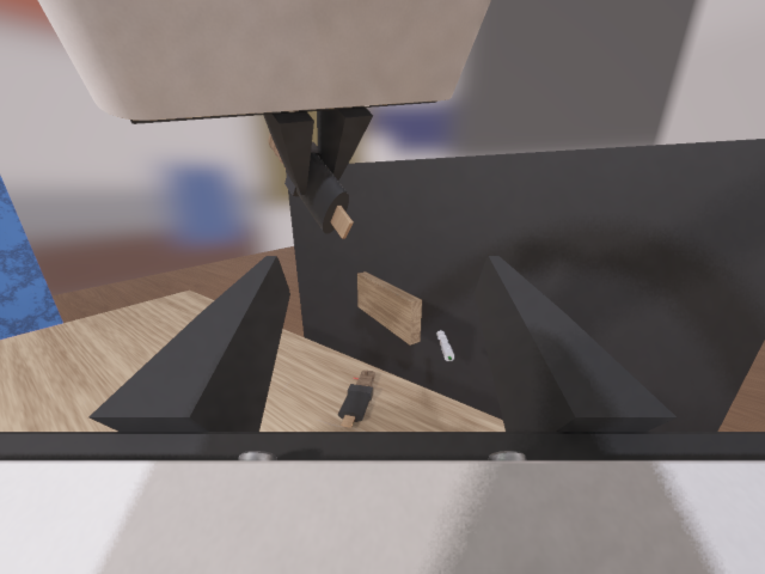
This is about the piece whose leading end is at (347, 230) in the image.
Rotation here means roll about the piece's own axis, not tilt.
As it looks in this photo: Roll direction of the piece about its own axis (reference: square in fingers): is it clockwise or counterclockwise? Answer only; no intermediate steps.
Clockwise
